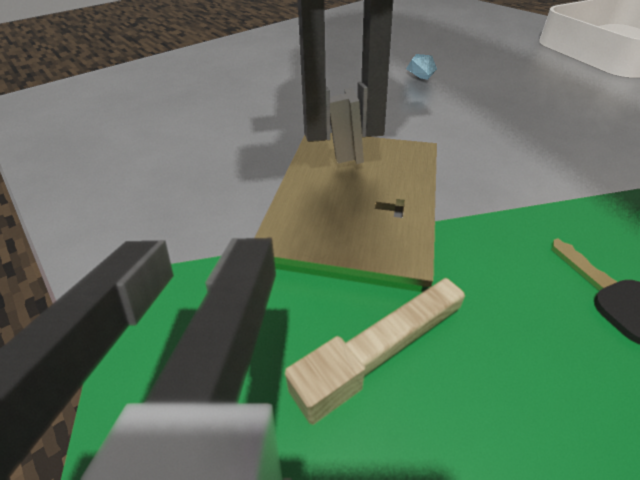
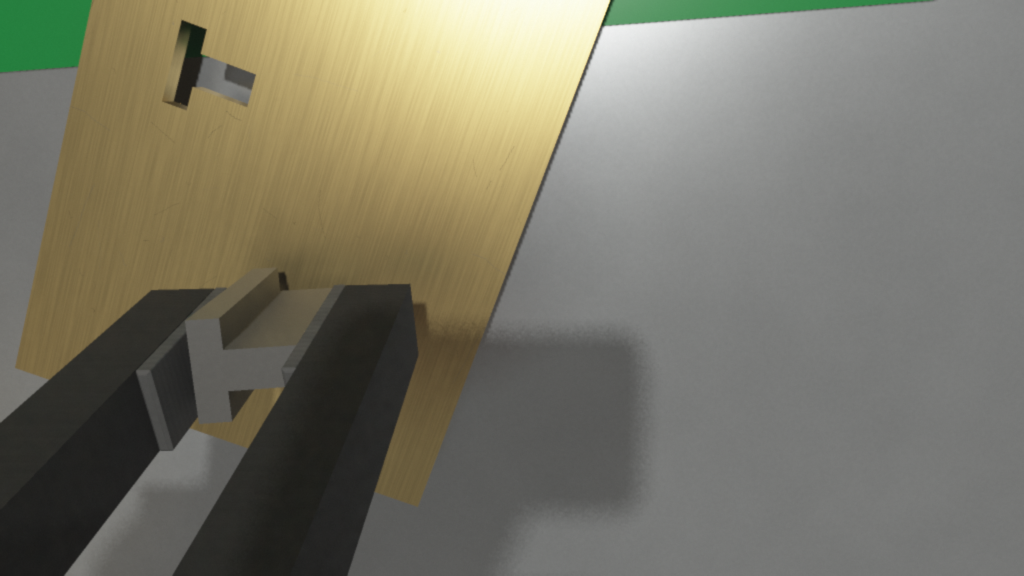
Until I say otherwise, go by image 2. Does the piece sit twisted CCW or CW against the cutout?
It sits twisted 23° CCW.

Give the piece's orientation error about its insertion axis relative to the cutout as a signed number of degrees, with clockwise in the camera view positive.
-23°

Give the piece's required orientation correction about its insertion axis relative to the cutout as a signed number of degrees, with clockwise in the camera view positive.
23°

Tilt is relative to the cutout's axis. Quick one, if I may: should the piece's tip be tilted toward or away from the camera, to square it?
Toward

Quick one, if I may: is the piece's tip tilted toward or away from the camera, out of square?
Away

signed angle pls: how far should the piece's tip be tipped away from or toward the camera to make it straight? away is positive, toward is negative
-8°

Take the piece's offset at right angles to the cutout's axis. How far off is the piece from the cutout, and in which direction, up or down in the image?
42.3 mm down

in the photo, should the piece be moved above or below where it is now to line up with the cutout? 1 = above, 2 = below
1

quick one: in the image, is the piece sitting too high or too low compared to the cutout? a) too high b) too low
b
